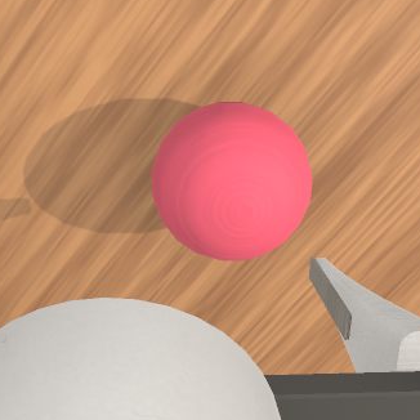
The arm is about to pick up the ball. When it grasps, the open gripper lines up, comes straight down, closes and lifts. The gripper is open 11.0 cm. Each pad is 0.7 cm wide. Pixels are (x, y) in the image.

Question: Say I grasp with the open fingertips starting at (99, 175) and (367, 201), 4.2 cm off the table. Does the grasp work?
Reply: Yes.
